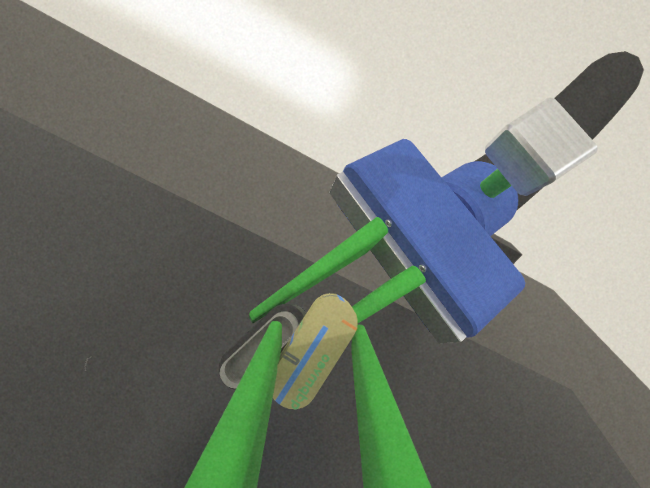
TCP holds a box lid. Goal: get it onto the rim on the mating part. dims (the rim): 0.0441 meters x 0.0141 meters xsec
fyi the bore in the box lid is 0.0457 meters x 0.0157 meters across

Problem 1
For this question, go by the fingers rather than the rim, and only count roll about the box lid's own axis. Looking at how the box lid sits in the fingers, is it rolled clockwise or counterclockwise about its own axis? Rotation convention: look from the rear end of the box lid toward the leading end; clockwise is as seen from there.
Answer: clockwise
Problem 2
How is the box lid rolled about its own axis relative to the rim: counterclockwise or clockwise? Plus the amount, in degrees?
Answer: counterclockwise, 14°
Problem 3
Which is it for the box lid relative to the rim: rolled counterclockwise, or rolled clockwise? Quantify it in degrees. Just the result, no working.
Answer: counterclockwise, 14°
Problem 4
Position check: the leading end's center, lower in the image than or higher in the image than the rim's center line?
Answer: higher
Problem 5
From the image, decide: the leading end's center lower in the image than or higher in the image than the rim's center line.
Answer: higher
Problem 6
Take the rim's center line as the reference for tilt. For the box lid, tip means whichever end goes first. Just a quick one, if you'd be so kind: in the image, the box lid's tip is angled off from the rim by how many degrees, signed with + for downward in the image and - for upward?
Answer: -11°
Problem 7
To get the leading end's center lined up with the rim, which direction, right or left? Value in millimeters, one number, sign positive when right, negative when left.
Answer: -26.1
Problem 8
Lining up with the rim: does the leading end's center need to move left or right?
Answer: left
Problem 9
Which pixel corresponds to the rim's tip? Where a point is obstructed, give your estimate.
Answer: (259, 349)
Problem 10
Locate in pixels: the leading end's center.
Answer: (313, 342)
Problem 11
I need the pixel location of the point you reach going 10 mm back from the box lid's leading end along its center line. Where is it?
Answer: (313, 349)
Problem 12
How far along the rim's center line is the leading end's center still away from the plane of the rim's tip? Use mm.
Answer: Can't tell exactly when looking along the axis: about 1 to 18 mm. A side view would settle it.
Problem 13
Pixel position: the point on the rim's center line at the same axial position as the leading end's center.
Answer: (256, 351)
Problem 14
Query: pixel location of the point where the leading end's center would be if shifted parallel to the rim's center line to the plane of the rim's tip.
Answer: (313, 341)
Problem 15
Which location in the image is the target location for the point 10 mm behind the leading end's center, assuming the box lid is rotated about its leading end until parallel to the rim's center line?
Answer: (313, 345)
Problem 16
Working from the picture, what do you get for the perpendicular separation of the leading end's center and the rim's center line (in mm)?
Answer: 26.4 mm
